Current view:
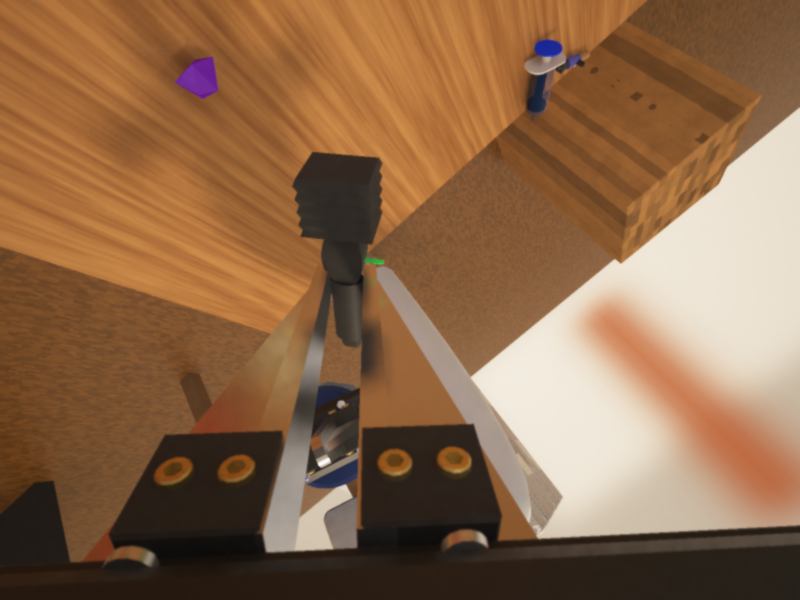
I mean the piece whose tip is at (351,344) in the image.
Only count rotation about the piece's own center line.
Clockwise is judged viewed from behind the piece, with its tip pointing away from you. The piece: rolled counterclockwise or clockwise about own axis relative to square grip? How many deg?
12 deg clockwise
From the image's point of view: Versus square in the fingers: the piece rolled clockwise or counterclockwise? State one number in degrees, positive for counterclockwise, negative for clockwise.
-12
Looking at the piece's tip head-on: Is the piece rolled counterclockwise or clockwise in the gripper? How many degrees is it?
12 deg counterclockwise
